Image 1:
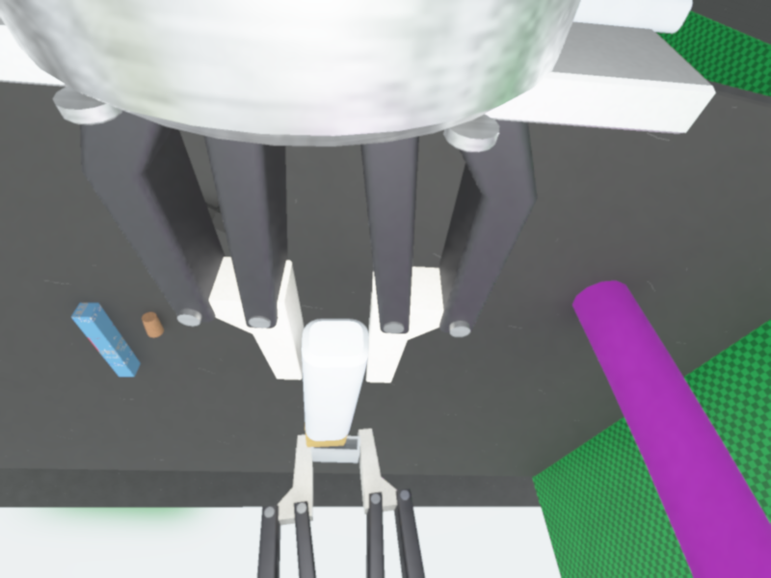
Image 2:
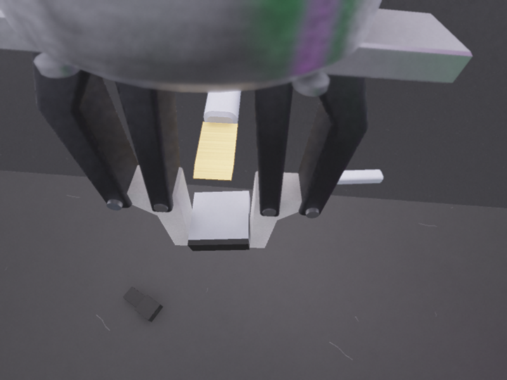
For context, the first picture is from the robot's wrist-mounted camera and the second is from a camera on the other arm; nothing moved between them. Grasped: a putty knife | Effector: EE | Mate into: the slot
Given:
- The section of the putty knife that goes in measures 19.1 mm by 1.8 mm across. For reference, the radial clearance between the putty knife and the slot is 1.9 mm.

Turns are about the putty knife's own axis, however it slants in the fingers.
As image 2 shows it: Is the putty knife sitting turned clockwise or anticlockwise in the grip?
Clockwise
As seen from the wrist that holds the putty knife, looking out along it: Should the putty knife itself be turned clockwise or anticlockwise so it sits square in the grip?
Clockwise
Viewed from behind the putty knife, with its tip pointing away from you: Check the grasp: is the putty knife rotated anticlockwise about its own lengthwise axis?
Yes
